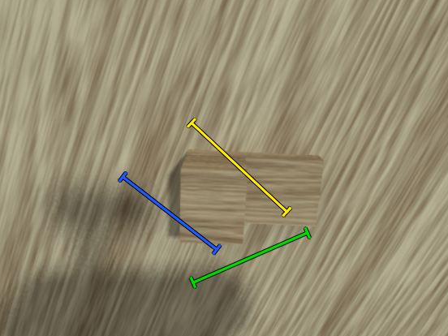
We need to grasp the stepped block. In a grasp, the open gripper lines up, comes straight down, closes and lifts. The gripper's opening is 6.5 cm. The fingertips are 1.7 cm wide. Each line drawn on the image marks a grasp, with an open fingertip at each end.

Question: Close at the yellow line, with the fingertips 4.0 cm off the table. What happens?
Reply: A finger catches its edge, and pushes it aside.
